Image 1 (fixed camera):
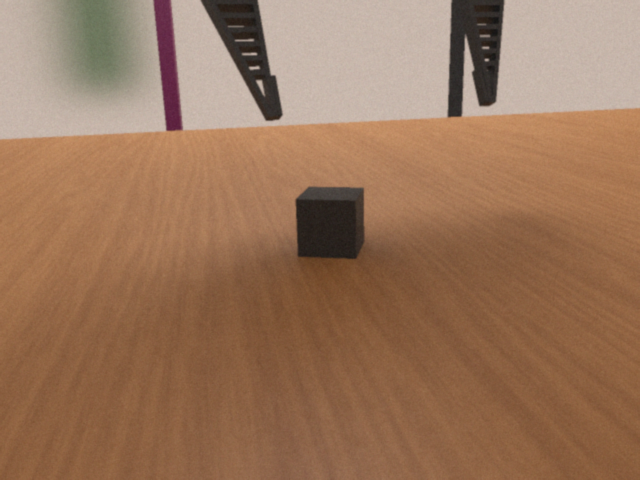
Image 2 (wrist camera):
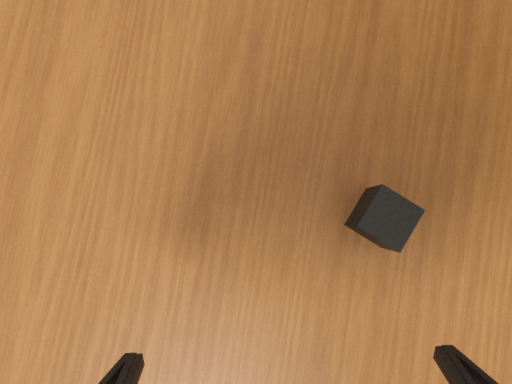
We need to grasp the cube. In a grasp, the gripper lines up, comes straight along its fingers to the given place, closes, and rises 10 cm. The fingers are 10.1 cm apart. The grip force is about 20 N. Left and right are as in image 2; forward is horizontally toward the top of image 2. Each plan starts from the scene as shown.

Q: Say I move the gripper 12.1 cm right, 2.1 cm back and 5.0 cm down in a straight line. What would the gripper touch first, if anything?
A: The table

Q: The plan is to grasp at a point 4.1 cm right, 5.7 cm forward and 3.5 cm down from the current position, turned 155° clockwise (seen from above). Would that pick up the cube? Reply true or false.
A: false

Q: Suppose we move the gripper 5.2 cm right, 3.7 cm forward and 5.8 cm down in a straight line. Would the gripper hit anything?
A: Yes

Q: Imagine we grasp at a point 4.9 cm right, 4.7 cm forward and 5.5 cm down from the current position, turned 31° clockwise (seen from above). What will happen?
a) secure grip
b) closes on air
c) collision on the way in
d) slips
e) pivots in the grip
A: c

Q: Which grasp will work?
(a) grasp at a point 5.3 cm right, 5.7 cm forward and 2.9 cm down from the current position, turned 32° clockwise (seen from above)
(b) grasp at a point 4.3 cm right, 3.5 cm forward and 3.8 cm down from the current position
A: (a)

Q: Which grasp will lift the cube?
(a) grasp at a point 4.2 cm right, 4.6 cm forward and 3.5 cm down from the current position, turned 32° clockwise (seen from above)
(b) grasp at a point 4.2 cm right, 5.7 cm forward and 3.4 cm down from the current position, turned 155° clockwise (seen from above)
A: (a)

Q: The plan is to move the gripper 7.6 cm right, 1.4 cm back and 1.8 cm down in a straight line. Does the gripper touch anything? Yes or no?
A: No

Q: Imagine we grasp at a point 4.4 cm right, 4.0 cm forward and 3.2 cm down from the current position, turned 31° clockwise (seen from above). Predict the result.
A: It's held firmly, and lifts cleanly.

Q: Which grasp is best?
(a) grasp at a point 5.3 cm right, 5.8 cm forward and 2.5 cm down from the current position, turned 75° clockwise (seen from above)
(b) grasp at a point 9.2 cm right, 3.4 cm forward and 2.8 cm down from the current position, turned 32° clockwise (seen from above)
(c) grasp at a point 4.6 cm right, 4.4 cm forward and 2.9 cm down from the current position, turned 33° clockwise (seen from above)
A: (c)
